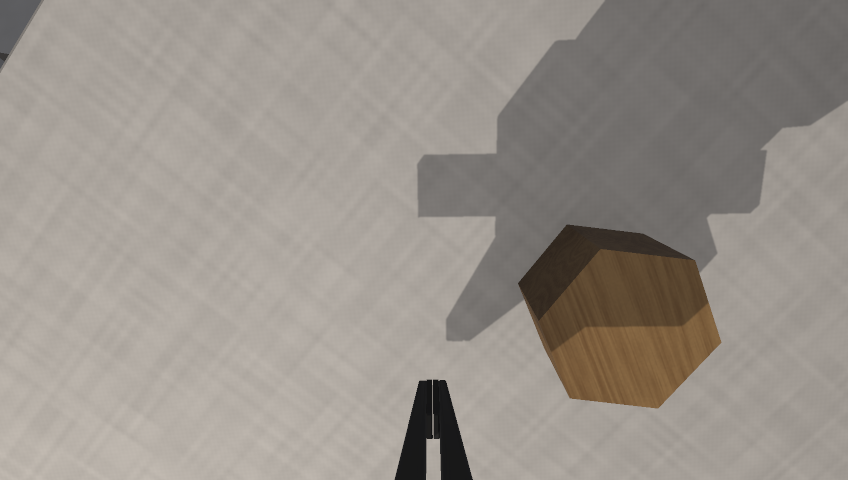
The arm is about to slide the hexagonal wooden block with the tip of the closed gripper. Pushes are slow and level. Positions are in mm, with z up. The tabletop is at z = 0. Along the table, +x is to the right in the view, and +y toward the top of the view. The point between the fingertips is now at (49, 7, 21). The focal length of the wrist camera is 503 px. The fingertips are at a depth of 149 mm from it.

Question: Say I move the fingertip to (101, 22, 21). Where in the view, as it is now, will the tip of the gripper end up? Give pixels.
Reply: (614, 345)

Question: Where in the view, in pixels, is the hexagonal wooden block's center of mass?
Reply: (609, 309)

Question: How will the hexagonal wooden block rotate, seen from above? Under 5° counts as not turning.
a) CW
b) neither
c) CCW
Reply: c

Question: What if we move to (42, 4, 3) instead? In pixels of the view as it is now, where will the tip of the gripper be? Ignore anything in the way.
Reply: (410, 372)

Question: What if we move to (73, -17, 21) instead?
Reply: (509, 462)

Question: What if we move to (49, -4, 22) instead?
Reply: (432, 426)

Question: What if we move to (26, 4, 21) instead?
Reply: (354, 398)

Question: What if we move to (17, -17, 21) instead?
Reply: (329, 459)
